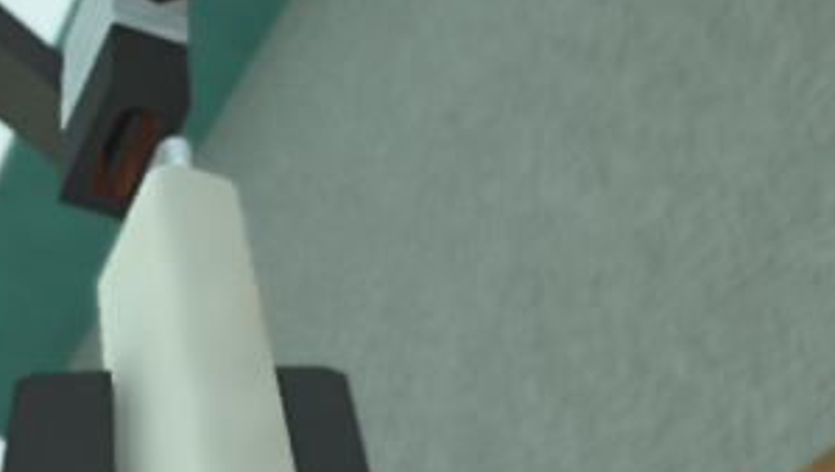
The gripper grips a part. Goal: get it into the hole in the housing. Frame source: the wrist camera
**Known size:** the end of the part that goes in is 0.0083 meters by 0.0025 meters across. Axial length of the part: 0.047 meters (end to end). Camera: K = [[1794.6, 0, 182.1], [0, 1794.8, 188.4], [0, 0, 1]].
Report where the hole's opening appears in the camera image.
(123, 153)

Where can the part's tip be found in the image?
(159, 183)

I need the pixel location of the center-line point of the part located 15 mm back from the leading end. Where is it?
(176, 306)

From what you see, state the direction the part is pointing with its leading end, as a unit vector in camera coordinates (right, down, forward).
[-0.09, -0.54, 0.84]

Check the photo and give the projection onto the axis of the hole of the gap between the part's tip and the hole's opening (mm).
7.2

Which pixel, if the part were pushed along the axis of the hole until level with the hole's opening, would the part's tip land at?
(157, 124)

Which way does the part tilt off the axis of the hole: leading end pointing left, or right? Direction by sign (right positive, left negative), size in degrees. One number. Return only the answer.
-3

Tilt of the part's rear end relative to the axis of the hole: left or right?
right

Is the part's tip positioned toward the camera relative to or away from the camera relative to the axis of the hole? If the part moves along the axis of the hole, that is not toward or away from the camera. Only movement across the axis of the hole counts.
toward

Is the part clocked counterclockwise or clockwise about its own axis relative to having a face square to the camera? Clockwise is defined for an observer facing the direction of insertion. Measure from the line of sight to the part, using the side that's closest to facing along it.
clockwise

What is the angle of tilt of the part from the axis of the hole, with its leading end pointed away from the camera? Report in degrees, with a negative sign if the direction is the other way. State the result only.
5

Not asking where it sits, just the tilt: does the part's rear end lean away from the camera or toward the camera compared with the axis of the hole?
toward
